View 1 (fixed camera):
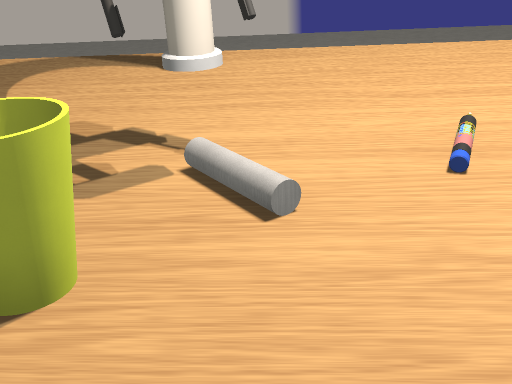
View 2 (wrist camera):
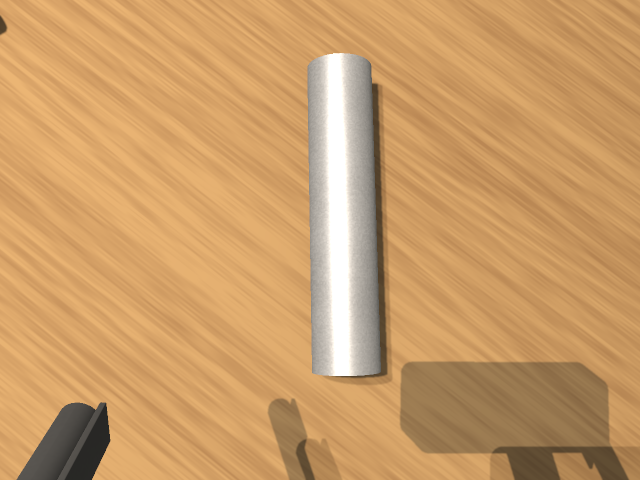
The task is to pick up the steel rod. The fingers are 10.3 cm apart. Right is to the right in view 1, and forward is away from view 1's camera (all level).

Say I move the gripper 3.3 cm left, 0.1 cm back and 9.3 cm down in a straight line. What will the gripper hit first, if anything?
Nothing
